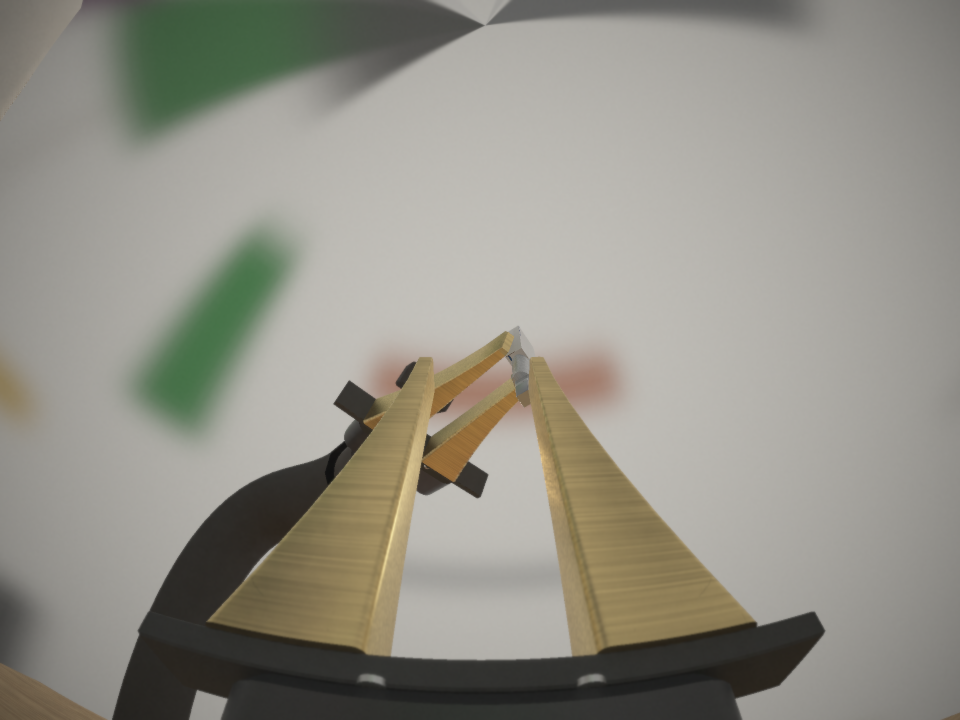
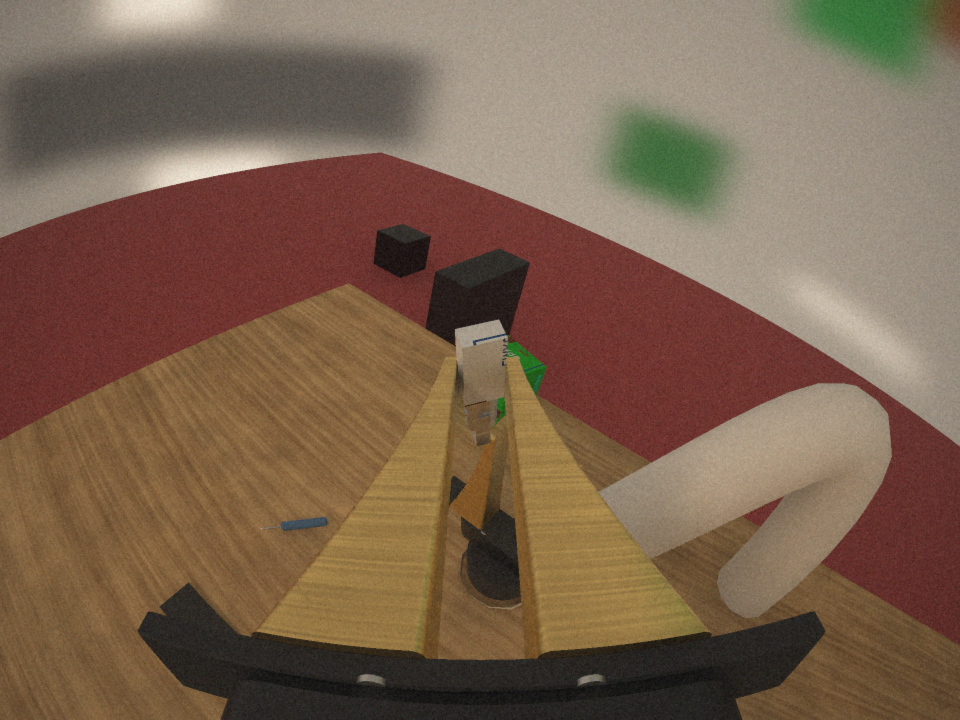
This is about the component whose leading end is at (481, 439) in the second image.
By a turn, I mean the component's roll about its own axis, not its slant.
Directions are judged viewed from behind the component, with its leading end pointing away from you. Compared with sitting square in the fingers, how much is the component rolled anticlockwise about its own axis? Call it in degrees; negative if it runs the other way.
17

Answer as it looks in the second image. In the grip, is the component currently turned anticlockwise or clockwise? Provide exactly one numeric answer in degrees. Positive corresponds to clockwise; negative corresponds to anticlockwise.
-17

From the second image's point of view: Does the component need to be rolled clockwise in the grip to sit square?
yes

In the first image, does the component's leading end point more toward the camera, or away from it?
toward
